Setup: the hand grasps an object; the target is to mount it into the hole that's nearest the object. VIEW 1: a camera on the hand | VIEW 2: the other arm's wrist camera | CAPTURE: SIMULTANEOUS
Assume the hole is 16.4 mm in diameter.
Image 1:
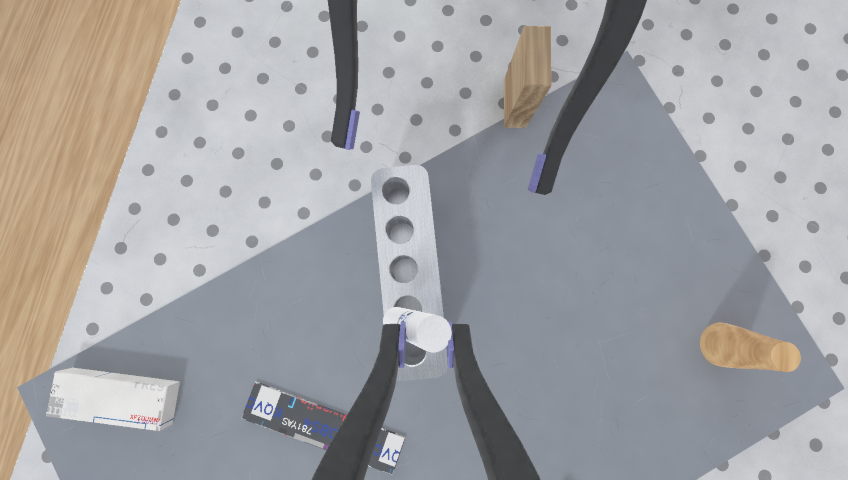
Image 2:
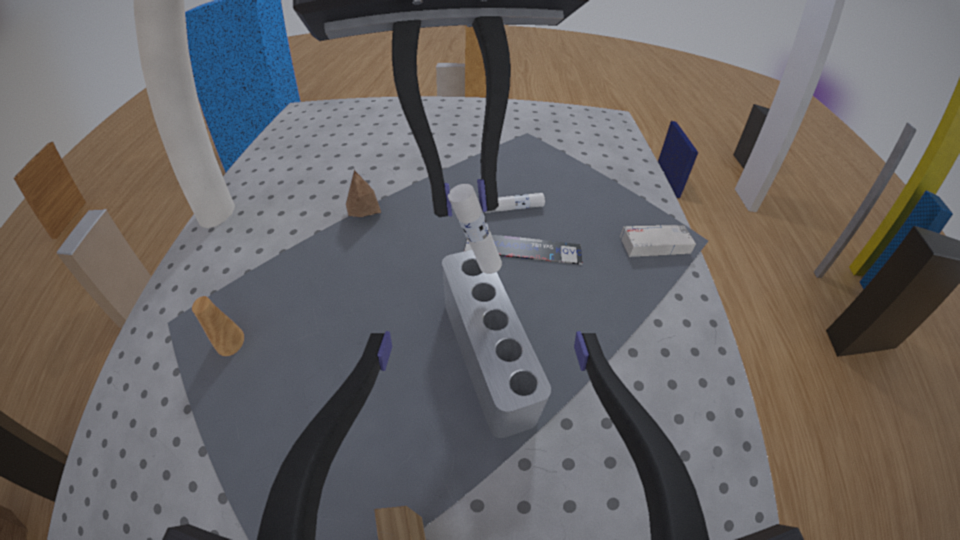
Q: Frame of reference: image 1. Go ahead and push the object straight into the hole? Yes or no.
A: No. Tilt the object's tail end 17 degrees left, pivoting on its tip. Move the object 6 mm right and 5 mm up in the image. Then guide it straight in.
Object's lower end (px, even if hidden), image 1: (395, 320)
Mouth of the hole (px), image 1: (407, 309)
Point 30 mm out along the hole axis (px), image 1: (405, 312)
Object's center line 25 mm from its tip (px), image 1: (407, 324)
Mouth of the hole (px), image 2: (483, 291)
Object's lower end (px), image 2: (491, 266)
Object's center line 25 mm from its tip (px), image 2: (480, 240)
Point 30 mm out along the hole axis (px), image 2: (485, 261)
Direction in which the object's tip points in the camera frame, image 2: [0.27, 0.60, 0.75]
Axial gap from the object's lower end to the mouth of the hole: 20 mm
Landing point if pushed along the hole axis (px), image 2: (490, 285)
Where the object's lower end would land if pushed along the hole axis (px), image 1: (398, 317)

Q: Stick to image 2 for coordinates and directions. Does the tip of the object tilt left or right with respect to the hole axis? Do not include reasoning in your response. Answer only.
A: Right
